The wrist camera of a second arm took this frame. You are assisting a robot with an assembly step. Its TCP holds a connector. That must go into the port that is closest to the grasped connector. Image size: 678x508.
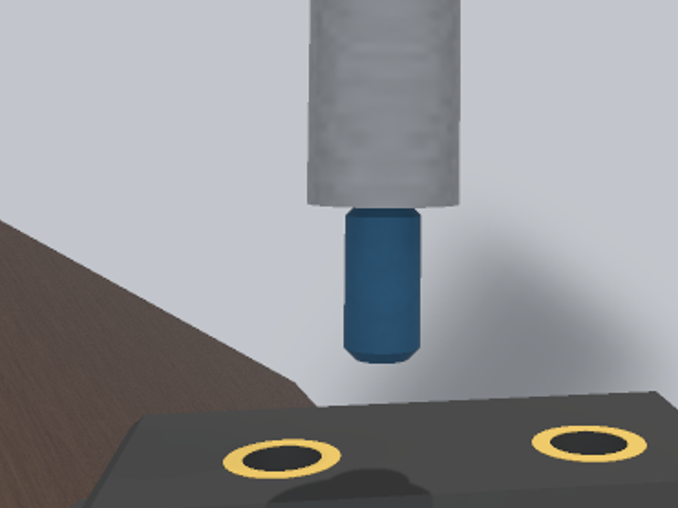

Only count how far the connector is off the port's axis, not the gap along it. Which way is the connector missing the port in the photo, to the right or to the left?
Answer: It's missing it to the right.
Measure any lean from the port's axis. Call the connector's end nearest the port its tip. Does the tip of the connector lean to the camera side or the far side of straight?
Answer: It leans to the camera side, by 2°.
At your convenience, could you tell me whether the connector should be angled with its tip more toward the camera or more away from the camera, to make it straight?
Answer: Away
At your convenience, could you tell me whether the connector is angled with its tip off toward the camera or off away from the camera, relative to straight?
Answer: Toward
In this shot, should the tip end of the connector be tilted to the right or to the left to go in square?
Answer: It should be tilted to the right.
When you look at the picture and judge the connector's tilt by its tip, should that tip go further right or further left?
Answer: The tip should go further right.
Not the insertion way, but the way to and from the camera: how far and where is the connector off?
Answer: 2.1 mm too close to the camera
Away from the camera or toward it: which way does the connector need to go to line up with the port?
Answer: away
